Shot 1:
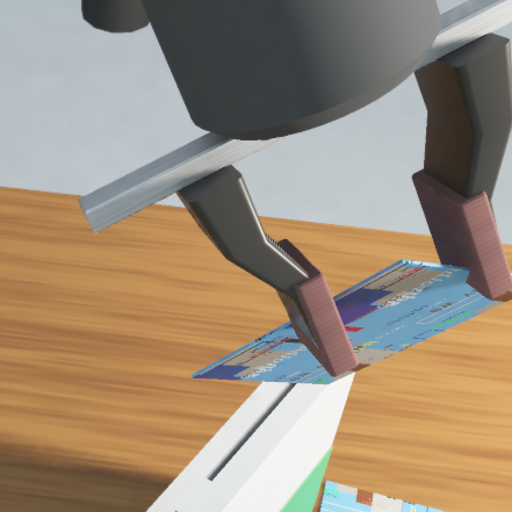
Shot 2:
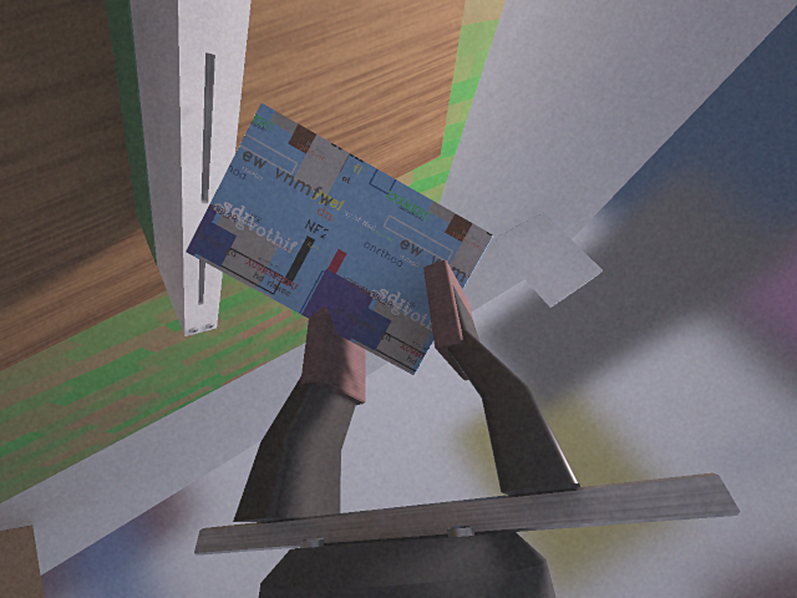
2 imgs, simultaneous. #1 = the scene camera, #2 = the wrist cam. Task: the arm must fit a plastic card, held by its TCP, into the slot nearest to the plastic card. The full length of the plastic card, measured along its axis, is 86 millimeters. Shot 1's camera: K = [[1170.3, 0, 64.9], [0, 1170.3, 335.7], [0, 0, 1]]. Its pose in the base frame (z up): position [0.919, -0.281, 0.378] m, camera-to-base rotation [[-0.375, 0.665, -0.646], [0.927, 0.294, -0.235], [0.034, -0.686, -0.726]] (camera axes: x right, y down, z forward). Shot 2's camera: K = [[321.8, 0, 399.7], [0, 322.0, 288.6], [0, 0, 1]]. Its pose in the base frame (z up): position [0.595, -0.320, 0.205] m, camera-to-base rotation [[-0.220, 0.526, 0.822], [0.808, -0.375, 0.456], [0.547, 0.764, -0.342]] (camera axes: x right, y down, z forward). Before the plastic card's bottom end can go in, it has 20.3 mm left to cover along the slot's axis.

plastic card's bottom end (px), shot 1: [261, 380]
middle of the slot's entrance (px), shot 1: [256, 424]
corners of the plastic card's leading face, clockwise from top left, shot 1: [194, 375], [323, 382], [324, 384], [194, 378]
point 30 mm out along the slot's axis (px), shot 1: [271, 361]
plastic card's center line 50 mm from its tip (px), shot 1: [377, 322]
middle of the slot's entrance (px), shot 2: [207, 140]
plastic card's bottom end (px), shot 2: [223, 178]
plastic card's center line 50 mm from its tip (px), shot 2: [358, 253]
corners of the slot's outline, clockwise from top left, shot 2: [205, 52], [215, 54], [208, 203], [201, 203]
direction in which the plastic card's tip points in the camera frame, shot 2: [-0.87, -0.48, -0.04]
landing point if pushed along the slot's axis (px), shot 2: [202, 140]
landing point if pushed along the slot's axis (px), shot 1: [251, 422]

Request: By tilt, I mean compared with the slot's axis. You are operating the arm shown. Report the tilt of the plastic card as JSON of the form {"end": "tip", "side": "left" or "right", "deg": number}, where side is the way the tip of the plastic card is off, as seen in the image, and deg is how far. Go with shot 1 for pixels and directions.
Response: {"end": "tip", "side": "left", "deg": 32}

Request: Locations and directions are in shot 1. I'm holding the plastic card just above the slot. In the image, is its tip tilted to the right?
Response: No

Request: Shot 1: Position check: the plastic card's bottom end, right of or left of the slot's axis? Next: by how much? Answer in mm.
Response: left, 1.4 mm

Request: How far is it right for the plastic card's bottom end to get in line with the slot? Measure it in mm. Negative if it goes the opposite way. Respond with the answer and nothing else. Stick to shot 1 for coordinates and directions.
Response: 1.4

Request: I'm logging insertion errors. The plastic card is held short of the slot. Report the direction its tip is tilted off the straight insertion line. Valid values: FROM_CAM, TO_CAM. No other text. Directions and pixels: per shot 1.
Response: FROM_CAM

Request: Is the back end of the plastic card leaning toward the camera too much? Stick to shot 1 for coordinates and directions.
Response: Yes

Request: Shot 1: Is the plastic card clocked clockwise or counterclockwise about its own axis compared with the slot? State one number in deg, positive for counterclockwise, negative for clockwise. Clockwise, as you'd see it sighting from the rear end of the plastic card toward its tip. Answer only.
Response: -38

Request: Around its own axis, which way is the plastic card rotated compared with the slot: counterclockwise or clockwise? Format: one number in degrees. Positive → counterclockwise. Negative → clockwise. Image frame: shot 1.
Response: -38

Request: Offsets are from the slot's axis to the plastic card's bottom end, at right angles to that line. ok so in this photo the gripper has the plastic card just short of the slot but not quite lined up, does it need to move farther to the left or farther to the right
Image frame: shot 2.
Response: farther to the right

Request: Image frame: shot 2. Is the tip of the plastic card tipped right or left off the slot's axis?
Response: left

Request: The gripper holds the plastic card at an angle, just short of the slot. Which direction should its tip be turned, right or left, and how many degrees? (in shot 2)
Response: Right, 31 degrees
